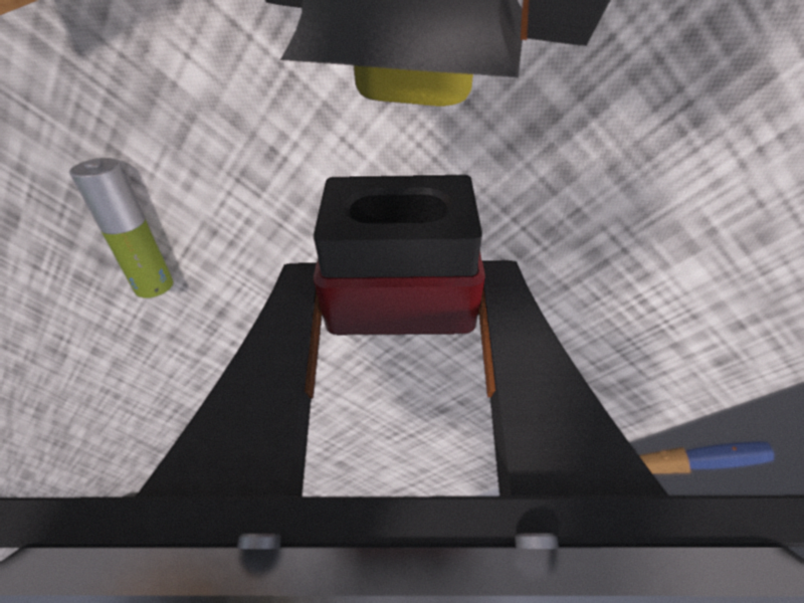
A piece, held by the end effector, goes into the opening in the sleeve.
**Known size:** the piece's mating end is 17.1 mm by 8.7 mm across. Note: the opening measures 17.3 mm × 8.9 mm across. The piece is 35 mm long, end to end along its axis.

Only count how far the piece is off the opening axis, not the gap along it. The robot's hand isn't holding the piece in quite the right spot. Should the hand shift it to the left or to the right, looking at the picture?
It should shift it to the left.

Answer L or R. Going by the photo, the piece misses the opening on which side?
R

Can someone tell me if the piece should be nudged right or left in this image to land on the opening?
It should be nudged left.

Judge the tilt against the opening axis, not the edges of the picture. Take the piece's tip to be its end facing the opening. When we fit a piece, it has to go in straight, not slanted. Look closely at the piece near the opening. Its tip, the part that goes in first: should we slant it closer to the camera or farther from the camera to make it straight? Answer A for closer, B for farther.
A

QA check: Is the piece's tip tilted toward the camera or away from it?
The tip is tilted 2.2° away from the camera.

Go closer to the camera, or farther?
Closer.

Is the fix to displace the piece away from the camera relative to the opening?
No

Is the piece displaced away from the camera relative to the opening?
Yes

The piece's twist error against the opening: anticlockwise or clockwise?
The twist error is clockwise.

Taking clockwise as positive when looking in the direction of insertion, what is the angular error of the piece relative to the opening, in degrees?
12.6°

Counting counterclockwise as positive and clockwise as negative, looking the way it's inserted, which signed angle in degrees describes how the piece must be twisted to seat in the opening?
12.6°
